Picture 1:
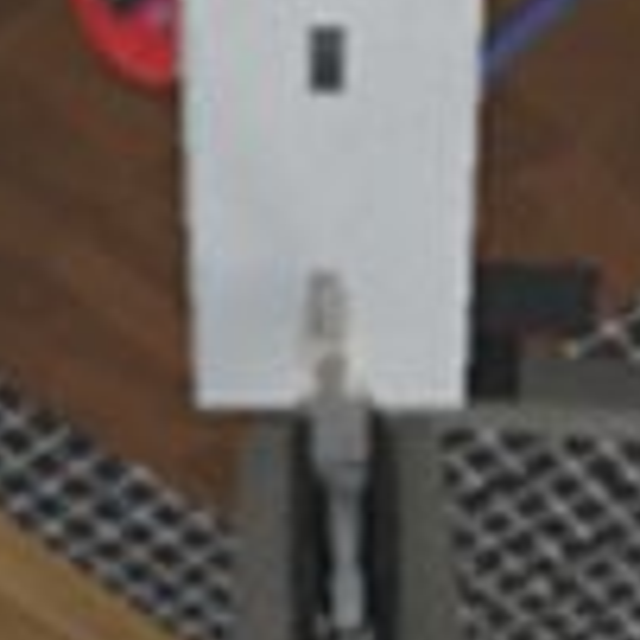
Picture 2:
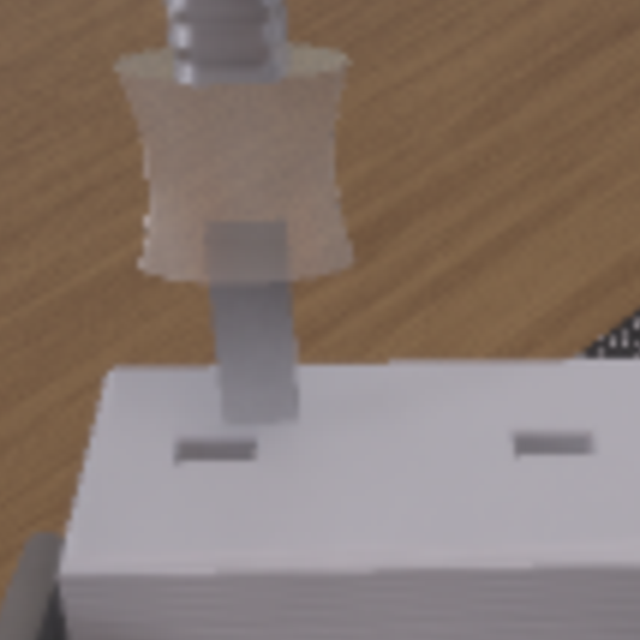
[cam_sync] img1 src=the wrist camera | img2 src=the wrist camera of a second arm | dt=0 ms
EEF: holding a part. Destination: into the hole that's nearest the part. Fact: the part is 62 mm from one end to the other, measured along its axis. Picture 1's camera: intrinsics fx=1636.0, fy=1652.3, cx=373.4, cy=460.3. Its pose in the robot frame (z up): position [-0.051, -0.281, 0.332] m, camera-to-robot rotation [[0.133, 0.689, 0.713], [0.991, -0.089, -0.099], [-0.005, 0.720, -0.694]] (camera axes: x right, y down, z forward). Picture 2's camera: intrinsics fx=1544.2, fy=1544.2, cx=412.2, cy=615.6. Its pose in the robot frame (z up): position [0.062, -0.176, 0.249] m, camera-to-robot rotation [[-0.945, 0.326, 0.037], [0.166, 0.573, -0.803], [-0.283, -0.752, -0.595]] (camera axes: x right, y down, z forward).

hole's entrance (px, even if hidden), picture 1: (325, 320)
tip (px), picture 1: (325, 297)
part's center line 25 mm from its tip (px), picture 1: (332, 396)
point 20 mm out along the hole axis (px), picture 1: (326, 396)
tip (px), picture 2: (261, 414)
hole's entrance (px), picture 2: (215, 447)
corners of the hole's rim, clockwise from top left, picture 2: (177, 436), (256, 435), (254, 458), (173, 459)
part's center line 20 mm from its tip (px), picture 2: (244, 215)
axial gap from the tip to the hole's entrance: 4 mm
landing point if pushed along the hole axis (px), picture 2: (264, 446)
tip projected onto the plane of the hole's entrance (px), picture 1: (325, 285)
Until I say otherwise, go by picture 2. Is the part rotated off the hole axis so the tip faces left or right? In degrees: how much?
0.3 deg right
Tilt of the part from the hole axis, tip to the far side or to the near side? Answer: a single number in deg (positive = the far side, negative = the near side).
1.6
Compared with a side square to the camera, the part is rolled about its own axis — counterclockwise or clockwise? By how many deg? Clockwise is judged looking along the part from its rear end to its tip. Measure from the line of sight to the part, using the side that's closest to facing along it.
Hard to tell from this view: probably between 27.0 deg clockwise and 8.0 deg counterclockwise. A closer look or another angle would help.
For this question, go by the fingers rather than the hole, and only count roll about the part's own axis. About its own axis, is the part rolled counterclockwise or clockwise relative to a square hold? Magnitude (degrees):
0.0 deg
